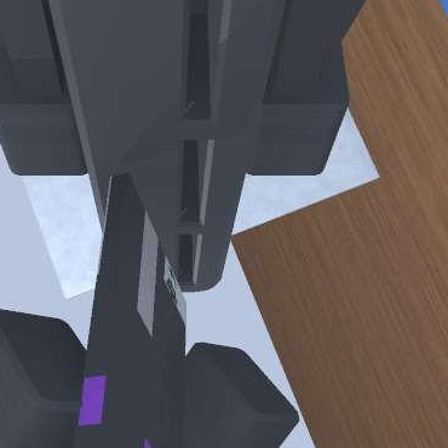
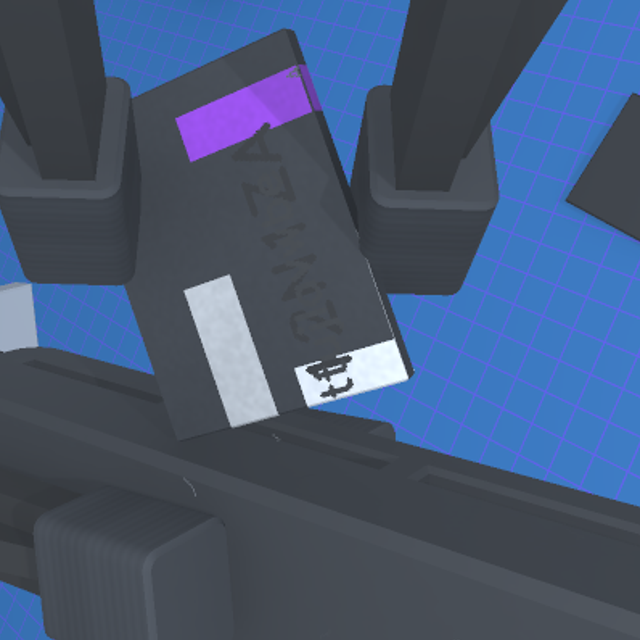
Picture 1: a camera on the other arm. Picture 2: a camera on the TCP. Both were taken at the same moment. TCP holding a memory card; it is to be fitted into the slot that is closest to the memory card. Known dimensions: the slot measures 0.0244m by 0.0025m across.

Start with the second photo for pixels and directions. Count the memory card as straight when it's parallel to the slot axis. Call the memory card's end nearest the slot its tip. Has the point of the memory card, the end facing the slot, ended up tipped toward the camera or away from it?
Toward the camera
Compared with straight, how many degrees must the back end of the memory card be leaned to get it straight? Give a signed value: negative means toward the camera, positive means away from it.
-12°
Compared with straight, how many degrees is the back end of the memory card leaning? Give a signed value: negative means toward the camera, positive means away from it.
+12°
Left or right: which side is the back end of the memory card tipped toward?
Left
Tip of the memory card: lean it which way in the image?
Left
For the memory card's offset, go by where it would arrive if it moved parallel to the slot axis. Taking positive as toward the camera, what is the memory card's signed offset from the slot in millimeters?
+6.9 mm
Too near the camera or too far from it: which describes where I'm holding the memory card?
Too near the camera.
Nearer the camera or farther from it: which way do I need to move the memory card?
Farther from it.
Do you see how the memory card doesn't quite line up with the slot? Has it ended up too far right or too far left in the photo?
It's ended up too far right.
